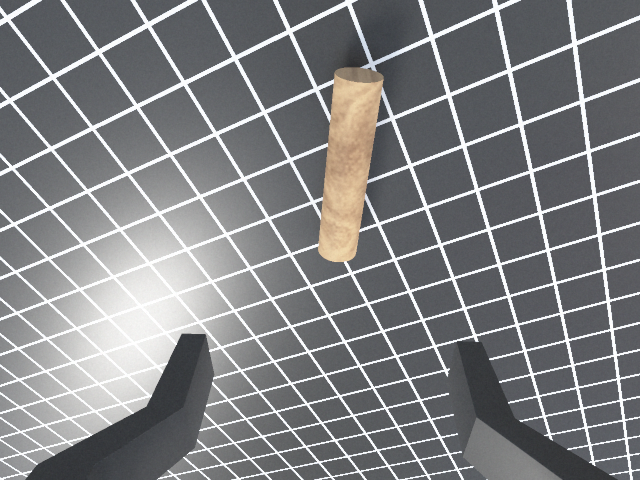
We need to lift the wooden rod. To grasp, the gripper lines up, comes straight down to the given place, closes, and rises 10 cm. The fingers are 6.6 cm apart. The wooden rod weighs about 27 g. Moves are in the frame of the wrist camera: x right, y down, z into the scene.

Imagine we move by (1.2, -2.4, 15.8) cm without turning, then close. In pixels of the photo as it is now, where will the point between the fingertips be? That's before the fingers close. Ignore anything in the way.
(343, 253)

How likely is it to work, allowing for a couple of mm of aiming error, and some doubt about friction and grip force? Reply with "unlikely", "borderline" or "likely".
likely
